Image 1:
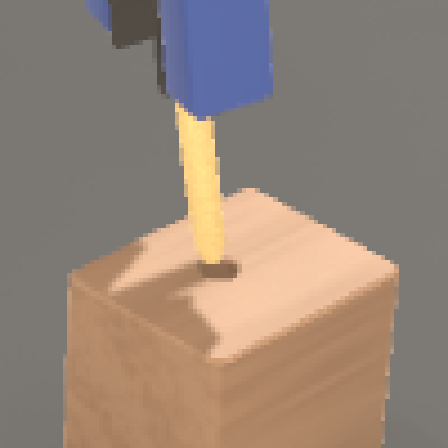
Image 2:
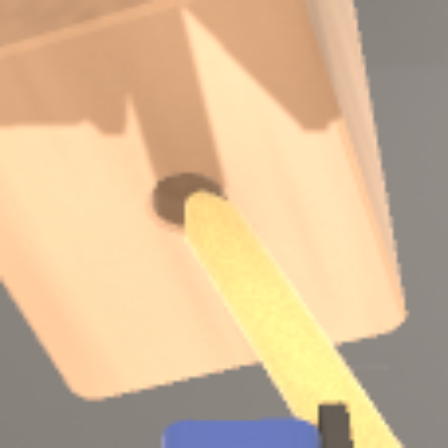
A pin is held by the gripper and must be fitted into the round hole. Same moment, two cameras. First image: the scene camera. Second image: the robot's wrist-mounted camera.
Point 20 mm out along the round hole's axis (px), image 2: [190, 386]

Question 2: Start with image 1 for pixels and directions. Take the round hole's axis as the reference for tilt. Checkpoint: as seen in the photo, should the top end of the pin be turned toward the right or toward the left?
right
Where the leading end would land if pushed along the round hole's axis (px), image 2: [197, 197]

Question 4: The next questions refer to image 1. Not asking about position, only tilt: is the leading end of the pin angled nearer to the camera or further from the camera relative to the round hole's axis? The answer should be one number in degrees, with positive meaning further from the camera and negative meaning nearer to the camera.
-20

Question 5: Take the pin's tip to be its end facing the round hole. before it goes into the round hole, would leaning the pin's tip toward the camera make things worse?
yes
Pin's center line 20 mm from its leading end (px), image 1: [196, 135]
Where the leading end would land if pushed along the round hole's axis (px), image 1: [212, 266]
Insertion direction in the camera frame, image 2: [-0.01, -0.73, 0.68]

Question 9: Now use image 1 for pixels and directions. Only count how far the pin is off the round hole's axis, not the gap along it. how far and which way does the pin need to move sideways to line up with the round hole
1 mm right
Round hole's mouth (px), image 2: [186, 203]
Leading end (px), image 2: [198, 202]
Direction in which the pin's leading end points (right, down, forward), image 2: [-0.40, -0.68, 0.62]
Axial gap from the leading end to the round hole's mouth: 1 mm

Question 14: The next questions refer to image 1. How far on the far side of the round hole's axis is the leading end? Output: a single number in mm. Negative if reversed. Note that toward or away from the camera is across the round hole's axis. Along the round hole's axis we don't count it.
0

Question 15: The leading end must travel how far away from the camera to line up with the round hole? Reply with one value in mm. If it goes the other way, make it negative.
0
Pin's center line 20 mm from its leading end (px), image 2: [307, 369]
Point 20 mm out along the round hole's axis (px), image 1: [226, 155]
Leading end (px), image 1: [212, 262]
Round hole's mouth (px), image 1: [219, 268]
